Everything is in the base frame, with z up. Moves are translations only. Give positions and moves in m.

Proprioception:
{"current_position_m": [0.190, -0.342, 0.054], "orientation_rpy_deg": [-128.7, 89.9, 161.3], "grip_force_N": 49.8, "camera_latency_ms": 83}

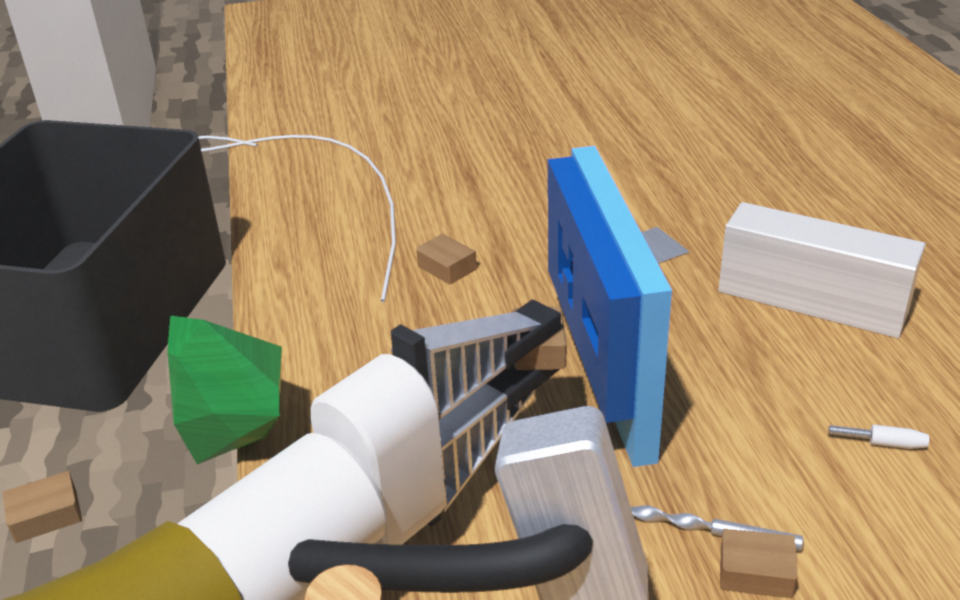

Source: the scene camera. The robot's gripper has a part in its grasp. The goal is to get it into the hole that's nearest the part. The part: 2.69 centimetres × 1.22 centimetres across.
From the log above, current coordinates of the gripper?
[0.190, -0.342, 0.054]
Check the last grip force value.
49.8 N
